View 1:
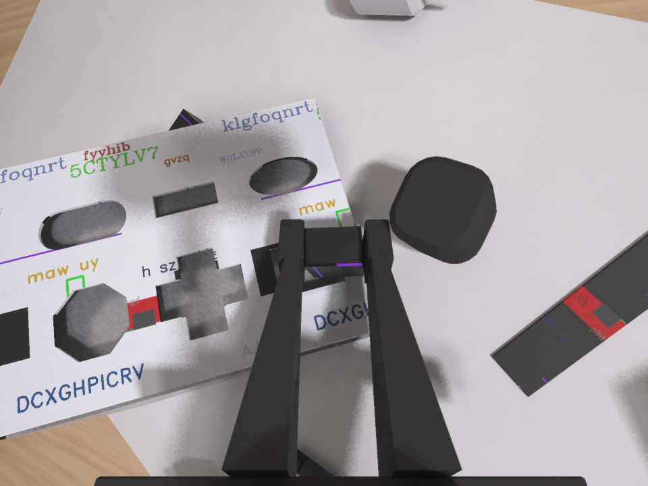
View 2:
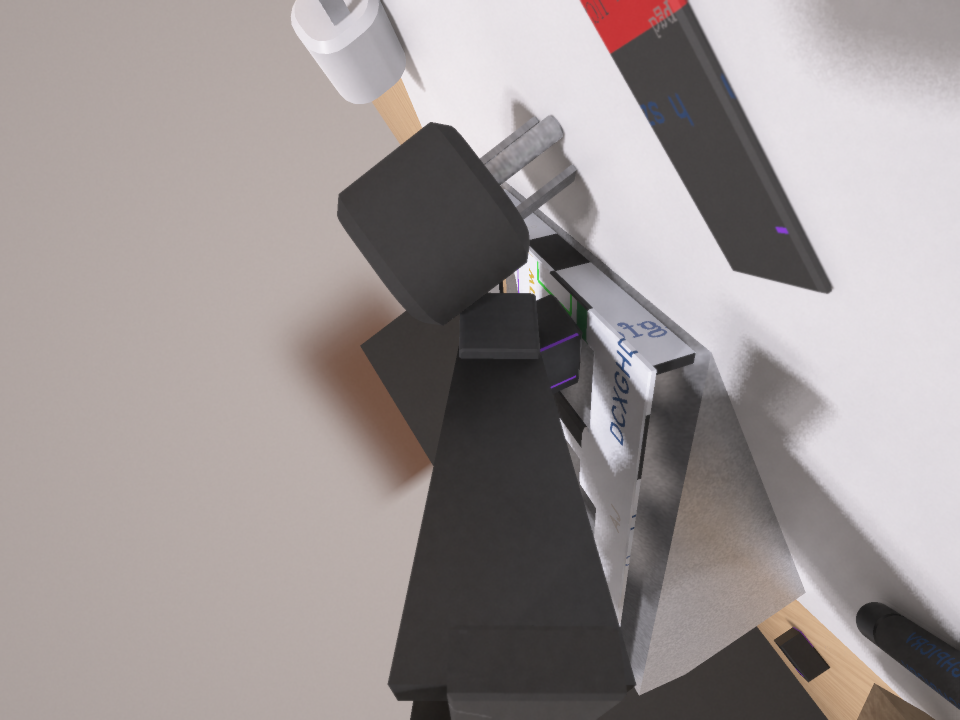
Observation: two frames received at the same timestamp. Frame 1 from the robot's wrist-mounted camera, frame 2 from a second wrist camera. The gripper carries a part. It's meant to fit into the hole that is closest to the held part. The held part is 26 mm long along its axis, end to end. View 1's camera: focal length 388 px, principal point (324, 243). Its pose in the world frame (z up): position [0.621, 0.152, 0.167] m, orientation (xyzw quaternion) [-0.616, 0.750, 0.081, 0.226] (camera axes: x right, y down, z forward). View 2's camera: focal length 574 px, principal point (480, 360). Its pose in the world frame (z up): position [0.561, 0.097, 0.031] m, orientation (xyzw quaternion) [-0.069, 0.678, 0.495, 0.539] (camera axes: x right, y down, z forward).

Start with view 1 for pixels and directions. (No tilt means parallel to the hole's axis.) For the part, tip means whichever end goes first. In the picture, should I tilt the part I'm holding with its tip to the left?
Yes
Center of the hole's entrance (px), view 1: (307, 264)

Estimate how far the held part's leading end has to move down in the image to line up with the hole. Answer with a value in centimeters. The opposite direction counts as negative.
0.1

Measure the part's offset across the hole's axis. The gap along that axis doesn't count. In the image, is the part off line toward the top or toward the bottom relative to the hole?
Toward the top
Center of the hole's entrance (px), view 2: (569, 372)

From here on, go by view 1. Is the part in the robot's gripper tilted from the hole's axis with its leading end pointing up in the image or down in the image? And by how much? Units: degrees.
Up, 4.0 degrees

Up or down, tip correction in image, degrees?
Down 4.0°
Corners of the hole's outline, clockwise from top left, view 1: (269, 249), (332, 232), (346, 280), (280, 297)

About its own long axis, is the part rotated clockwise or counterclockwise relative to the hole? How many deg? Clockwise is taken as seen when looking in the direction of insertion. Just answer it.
Clockwise, 15.2 degrees
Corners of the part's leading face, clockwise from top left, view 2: (556, 297), (582, 332), (579, 376), (555, 343)

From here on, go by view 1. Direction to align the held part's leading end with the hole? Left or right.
Left

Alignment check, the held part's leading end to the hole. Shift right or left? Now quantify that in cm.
Left, 1.3 cm
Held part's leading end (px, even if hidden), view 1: (338, 260)
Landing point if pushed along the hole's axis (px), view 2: (574, 336)
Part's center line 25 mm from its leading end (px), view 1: (332, 246)
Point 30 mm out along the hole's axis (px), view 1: (303, 242)
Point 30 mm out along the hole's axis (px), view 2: (465, 403)
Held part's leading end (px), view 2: (568, 338)
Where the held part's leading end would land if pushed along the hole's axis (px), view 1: (338, 261)
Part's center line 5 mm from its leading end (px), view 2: (550, 345)

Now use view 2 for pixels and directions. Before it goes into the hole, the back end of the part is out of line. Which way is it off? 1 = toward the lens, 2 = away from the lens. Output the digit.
2

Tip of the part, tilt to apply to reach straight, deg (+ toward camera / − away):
-3.8°

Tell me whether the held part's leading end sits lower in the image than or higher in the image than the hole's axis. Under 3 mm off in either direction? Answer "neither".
Higher
